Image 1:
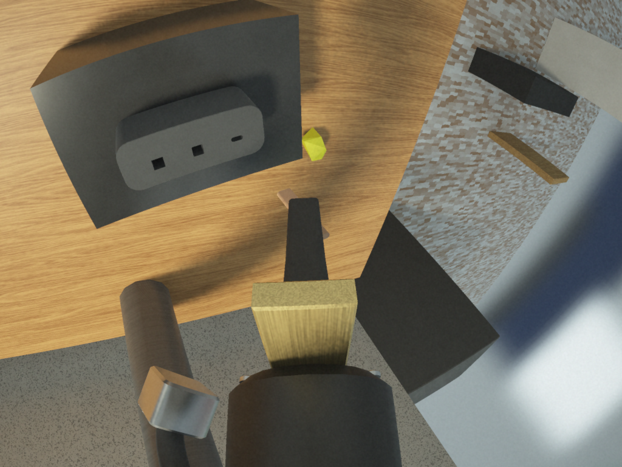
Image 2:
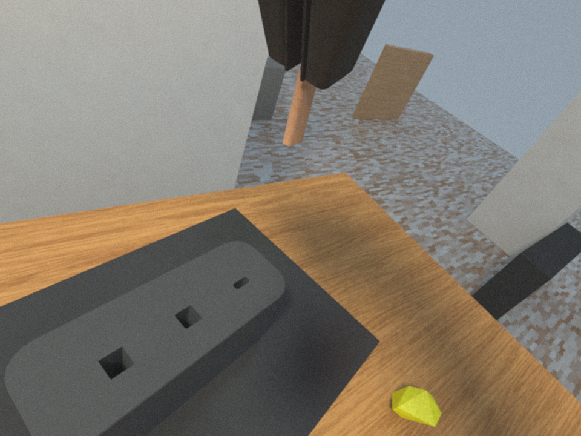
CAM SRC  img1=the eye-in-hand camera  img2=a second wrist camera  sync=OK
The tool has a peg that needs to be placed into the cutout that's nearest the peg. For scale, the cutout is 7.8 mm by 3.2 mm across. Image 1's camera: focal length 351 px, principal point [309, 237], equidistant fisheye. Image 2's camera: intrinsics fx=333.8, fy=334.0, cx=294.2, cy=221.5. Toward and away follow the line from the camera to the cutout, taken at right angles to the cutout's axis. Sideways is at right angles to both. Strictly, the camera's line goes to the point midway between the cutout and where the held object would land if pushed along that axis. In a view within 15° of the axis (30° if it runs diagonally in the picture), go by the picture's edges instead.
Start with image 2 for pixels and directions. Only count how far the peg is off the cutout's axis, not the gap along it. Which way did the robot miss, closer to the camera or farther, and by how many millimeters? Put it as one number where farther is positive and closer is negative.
+4.6 mm
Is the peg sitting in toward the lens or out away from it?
out
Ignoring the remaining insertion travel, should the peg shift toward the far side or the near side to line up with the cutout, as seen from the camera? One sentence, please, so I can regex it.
It should shift toward the near side.
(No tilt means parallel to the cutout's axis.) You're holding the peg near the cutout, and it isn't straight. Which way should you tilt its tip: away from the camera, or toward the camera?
away
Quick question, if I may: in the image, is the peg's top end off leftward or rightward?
It is off 5° leftward.
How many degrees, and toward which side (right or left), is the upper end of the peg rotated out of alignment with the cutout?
5° to the left
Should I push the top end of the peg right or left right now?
Right
